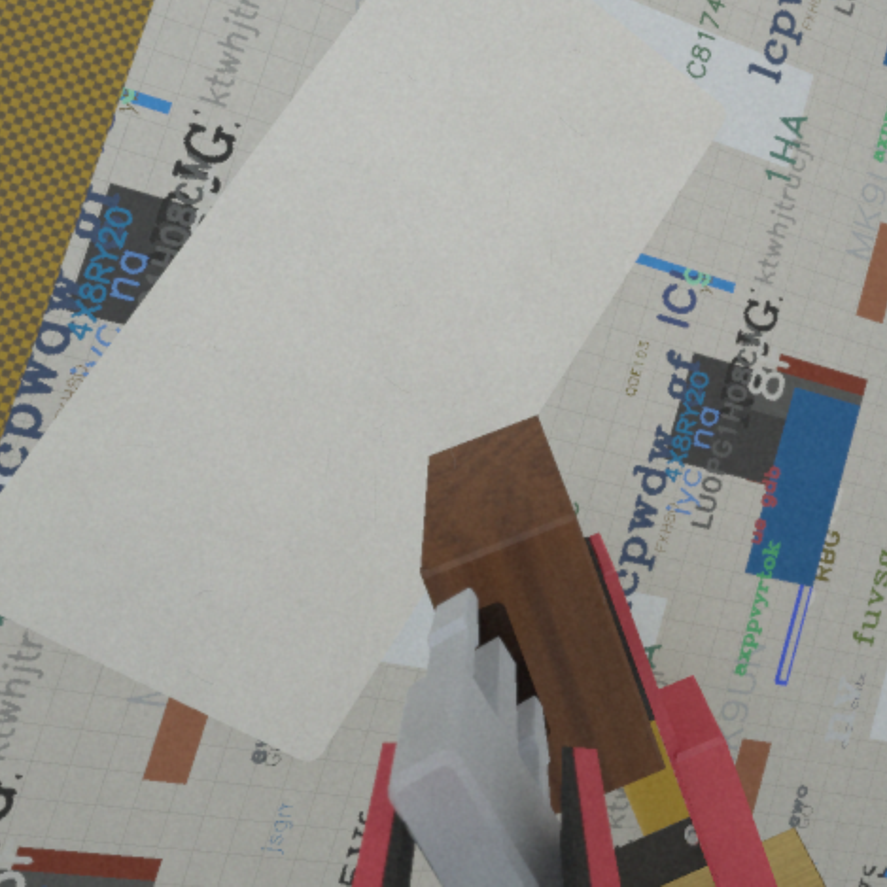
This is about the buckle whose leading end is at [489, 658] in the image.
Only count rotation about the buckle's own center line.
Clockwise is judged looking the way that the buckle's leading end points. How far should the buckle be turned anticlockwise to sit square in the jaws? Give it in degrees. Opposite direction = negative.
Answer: -31.8
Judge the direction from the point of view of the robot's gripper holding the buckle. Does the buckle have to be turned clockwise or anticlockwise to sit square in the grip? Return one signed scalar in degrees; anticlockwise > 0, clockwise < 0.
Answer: -31.8
